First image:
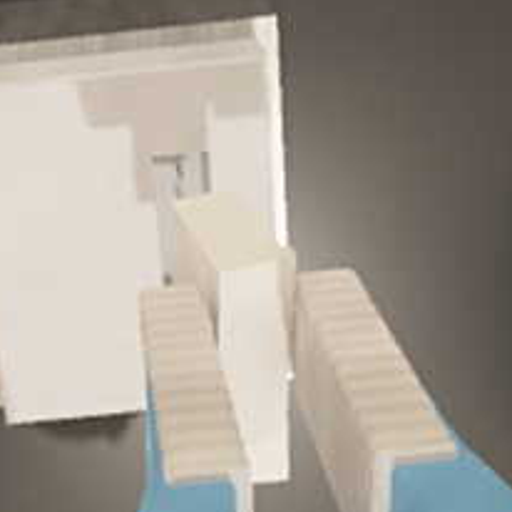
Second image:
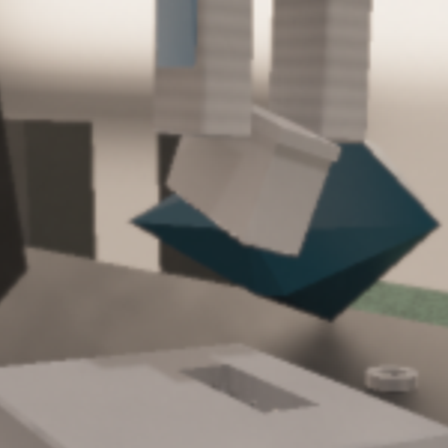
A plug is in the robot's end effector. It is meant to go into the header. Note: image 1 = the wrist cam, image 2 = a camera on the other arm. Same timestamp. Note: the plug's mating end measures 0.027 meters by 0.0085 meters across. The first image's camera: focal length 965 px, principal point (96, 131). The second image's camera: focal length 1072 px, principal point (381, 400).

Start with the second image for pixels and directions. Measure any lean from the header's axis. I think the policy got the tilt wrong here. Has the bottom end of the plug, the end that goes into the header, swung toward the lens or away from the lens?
away
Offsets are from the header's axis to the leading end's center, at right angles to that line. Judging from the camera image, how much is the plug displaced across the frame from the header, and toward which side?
2 mm toward the left
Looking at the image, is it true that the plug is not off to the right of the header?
Yes
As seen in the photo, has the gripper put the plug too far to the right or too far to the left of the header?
It has put it too far to the left.
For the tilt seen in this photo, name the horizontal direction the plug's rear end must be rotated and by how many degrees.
Left, 19°
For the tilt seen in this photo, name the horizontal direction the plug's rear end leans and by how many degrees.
Right, 19°
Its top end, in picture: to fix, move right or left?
left
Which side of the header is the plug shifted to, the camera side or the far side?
The far side, 5 mm.
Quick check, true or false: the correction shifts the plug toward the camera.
True
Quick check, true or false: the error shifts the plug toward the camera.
False
